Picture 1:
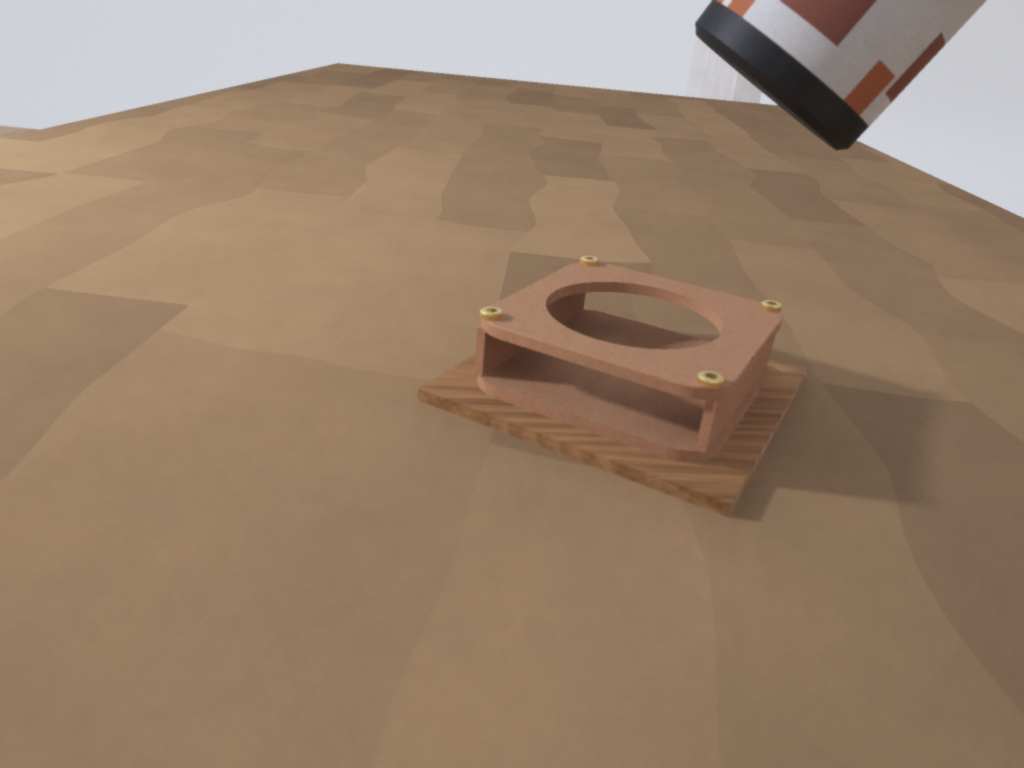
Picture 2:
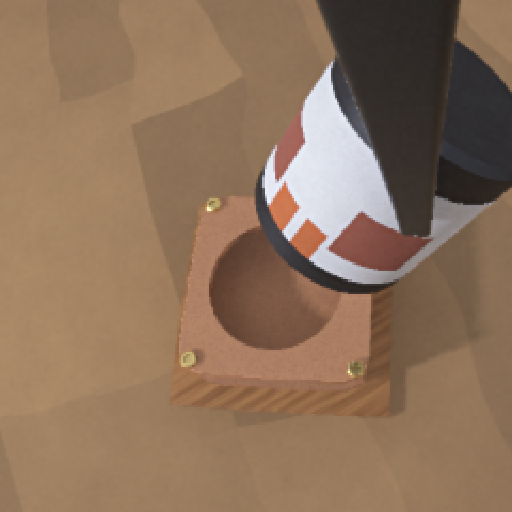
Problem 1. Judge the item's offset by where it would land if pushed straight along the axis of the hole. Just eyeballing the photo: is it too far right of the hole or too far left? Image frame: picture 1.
It's too far right.
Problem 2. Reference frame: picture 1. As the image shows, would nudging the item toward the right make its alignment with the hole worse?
Yes
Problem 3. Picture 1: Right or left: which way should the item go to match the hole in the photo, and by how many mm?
Left, 24.9 mm
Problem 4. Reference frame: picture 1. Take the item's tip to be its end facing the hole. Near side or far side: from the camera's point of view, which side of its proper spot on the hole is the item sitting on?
Near side
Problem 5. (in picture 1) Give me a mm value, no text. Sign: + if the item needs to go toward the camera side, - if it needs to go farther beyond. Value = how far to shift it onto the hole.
-13.7
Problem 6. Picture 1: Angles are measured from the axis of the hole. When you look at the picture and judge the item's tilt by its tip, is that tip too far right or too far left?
The tip is too far left.
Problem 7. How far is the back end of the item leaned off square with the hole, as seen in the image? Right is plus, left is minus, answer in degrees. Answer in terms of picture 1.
30°
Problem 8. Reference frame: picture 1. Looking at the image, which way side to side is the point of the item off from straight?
Left
